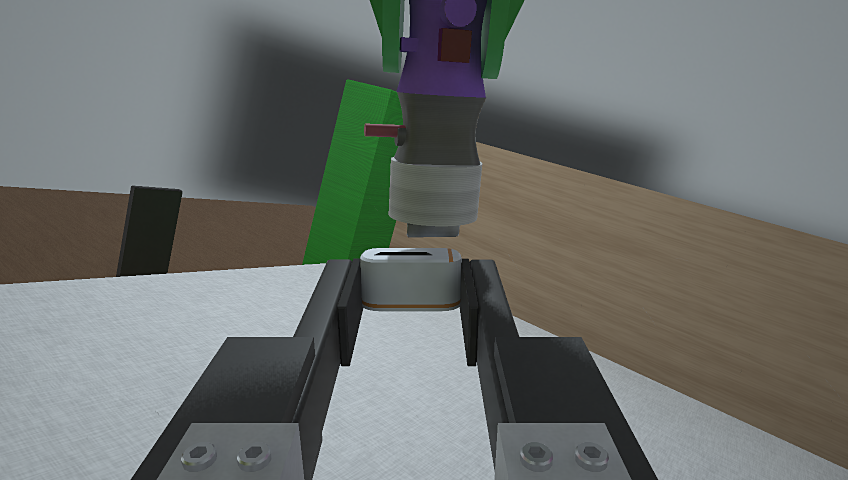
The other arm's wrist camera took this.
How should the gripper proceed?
Swing the held component's tail end 3° left and 4° to the far side, pivoting on its tip. Turn it 14° clockwise, as seen from its tail end. Move the held component 8.9 mm left and 5.3 mm to the near side. Then guide it straight in.
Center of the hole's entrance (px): x=403, y=253
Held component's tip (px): x=431, y=235
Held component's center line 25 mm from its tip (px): x=437, y=156
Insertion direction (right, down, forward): [0.00, 0.97, 0.24]
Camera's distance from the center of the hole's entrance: 16.1 cm
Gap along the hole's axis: 4.5 mm
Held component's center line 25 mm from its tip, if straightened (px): x=432, y=155
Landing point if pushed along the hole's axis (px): x=431, y=249
